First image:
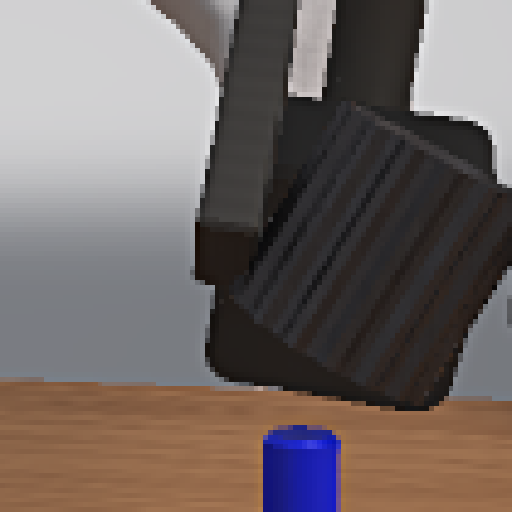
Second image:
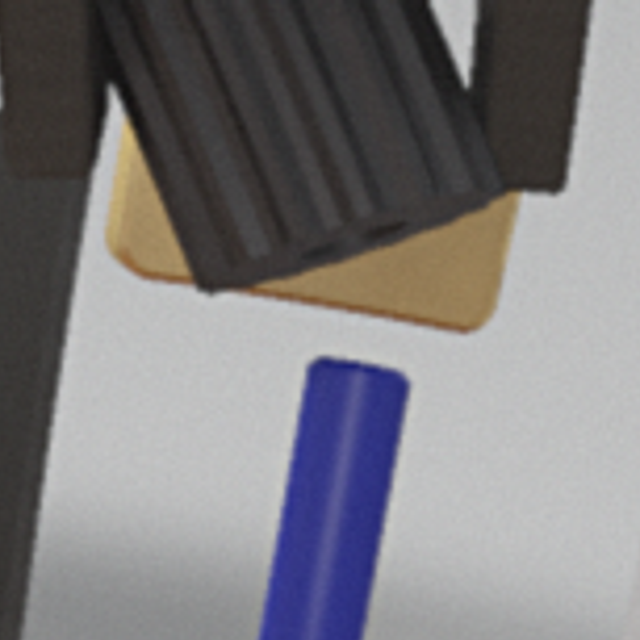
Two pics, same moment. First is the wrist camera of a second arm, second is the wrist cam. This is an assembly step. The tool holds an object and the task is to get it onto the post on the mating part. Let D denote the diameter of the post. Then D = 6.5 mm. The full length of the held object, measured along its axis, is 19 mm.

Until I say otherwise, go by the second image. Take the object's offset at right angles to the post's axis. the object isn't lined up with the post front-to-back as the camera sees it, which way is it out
forward, toward the camera
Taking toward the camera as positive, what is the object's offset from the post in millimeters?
4 mm
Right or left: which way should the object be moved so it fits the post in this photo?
right
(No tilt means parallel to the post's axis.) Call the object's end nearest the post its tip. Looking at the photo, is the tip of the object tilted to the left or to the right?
To the right.
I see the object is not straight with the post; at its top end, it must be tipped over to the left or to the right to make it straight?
It must be tipped to the right.
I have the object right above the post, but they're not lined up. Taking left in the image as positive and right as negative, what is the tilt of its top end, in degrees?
30°
